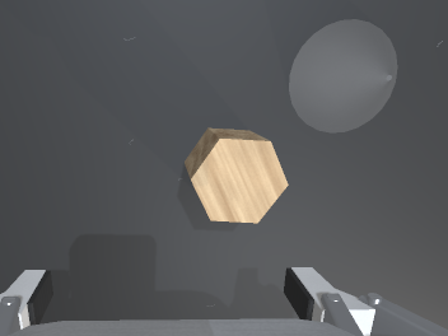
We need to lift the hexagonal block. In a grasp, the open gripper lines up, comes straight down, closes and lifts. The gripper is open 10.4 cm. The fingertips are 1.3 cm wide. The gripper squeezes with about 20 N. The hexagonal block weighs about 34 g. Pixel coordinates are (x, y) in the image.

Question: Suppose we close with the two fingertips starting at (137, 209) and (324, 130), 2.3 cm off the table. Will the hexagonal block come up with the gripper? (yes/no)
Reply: yes
